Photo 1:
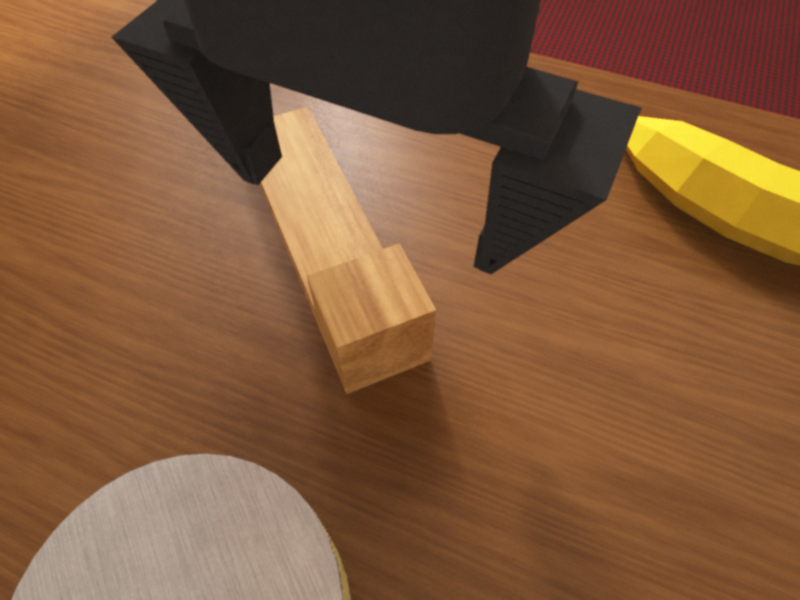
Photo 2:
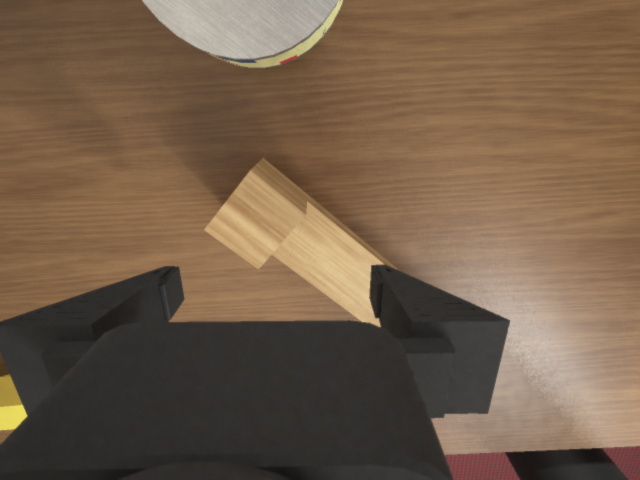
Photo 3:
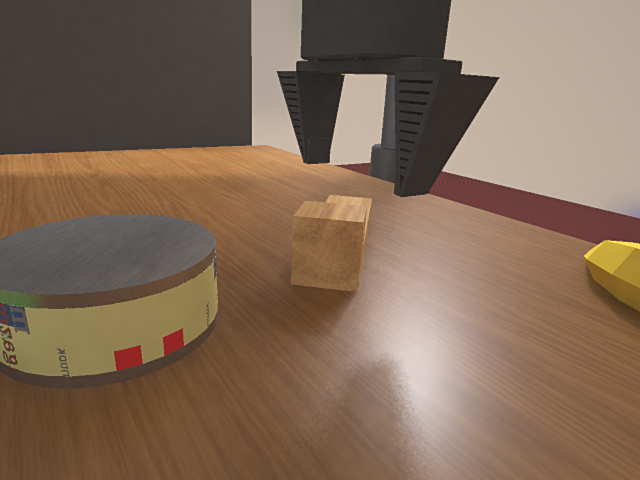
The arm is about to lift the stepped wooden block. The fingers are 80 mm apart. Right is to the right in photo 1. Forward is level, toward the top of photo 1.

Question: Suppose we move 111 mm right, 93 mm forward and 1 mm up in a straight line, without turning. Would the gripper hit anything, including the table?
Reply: No.
